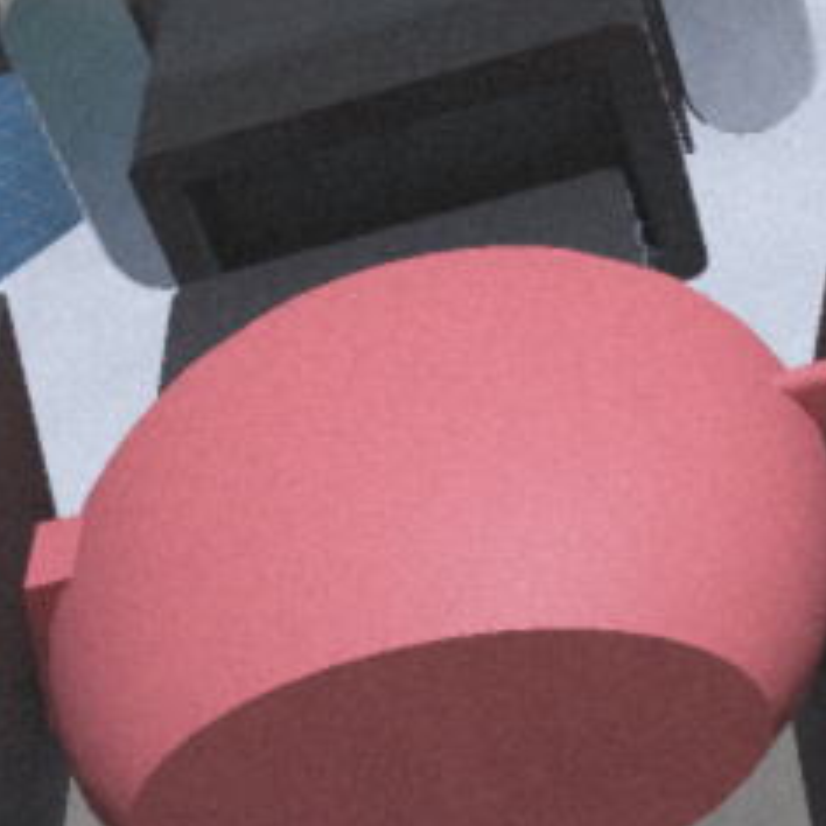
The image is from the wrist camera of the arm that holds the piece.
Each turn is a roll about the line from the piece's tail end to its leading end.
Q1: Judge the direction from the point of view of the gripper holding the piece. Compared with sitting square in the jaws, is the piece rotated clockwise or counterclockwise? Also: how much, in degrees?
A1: 16° counterclockwise
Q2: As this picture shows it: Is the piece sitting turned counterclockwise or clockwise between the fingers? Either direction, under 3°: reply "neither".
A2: Counterclockwise
